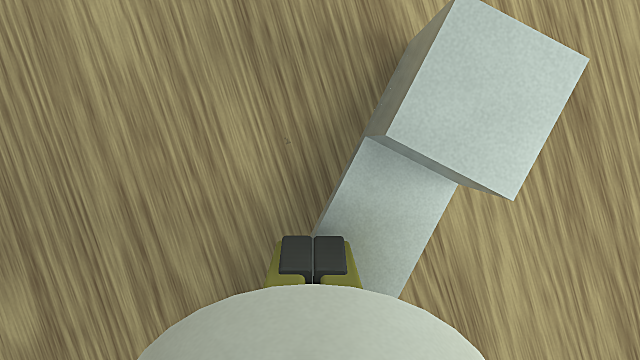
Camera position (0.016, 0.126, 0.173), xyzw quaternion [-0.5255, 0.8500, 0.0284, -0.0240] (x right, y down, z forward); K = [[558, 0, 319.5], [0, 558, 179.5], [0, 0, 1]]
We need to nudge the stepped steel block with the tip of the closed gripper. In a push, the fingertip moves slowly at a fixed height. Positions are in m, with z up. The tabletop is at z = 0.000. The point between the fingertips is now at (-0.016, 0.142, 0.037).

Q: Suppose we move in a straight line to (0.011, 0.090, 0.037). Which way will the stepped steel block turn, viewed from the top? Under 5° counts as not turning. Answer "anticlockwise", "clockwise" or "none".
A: clockwise
